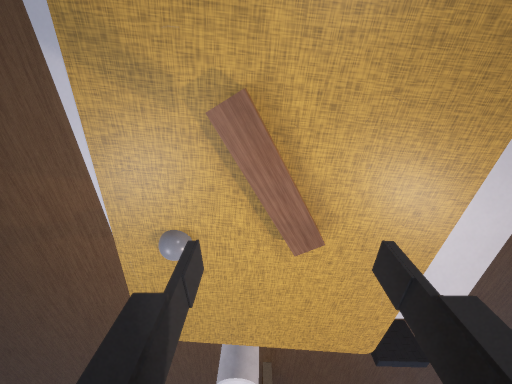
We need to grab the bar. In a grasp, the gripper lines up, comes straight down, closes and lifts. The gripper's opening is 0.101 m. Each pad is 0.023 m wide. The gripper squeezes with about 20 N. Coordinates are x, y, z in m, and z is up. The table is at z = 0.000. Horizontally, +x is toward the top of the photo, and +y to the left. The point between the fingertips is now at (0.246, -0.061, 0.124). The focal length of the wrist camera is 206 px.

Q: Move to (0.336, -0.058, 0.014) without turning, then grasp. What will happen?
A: A finger catches its edge, and pushes it aside.

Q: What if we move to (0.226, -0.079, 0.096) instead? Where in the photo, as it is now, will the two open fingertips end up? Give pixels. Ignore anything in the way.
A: (237, 247) and (373, 248)

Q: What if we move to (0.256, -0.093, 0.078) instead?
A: (256, 201) and (390, 201)

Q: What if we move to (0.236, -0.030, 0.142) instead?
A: (138, 291) and (327, 293)

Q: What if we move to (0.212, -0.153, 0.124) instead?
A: (347, 295) and (506, 297)
